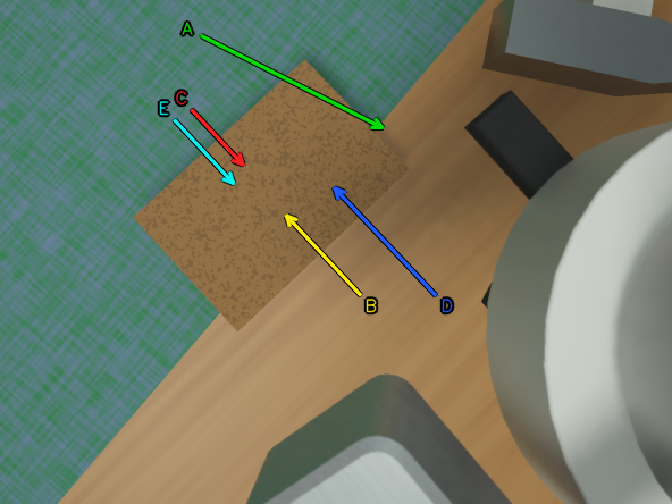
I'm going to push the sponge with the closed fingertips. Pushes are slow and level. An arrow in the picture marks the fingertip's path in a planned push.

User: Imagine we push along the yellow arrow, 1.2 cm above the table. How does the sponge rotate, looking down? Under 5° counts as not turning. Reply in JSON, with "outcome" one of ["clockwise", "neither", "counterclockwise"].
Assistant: {"outcome": "neither"}
